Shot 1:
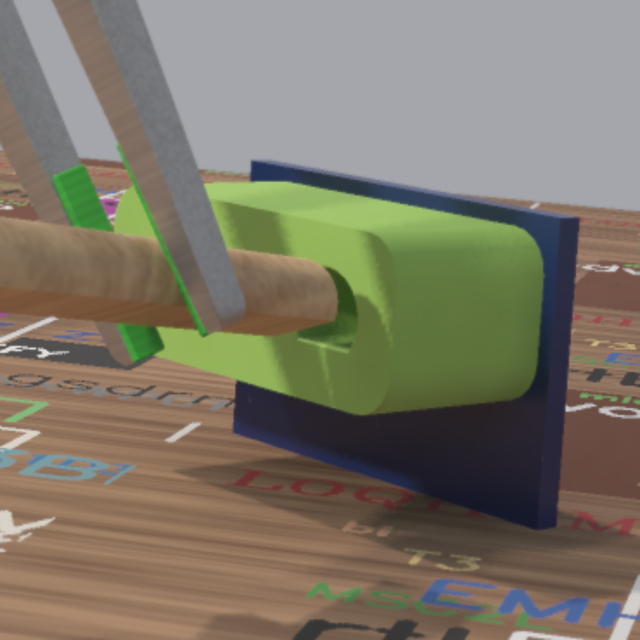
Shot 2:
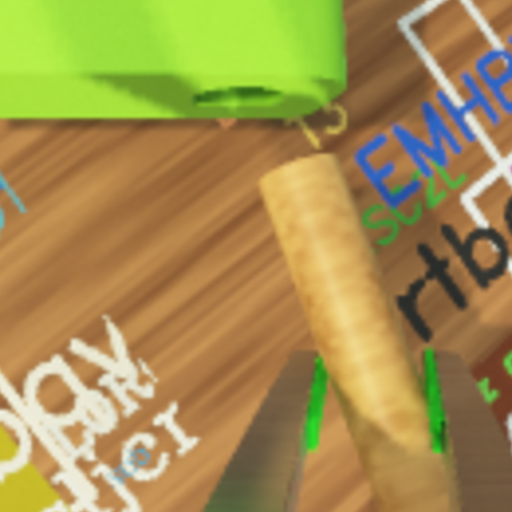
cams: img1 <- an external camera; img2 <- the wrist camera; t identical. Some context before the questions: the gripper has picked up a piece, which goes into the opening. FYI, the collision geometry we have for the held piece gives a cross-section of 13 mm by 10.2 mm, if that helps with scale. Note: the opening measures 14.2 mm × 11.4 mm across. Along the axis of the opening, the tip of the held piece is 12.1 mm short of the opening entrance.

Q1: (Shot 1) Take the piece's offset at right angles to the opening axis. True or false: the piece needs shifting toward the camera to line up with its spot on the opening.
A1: False
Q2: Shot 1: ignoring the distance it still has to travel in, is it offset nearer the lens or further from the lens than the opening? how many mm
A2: nearer the lens, 8.6 mm
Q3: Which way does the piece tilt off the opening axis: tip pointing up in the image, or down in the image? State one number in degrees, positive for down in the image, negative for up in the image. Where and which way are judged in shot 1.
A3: 5
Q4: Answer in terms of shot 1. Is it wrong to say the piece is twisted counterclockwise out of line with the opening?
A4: No
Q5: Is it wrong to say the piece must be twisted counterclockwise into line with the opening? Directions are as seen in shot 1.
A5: Yes
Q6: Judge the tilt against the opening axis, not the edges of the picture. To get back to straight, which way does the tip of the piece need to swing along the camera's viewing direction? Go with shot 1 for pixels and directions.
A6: Toward the camera
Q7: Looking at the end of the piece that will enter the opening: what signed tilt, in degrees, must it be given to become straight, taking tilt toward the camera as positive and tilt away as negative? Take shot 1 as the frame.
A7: 17°
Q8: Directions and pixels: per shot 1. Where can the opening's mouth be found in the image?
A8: (324,315)
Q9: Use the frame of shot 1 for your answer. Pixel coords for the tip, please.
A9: (299,303)
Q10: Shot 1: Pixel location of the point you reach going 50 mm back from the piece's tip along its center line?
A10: (86,280)
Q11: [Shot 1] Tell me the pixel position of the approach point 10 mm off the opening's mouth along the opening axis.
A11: (272,319)
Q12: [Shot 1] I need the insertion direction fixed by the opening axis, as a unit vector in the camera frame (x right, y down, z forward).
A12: [0.76, 0.02, 0.65]
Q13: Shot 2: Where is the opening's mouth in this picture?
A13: (238,99)
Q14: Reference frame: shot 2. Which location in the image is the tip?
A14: (297,170)
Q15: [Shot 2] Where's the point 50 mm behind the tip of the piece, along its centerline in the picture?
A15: (412,477)
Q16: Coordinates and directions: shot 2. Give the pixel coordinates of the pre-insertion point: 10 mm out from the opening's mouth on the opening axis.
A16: (241,161)
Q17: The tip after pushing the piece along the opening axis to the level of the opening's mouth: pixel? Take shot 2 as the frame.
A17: (294,94)
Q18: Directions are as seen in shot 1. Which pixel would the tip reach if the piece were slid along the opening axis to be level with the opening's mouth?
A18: (361,299)
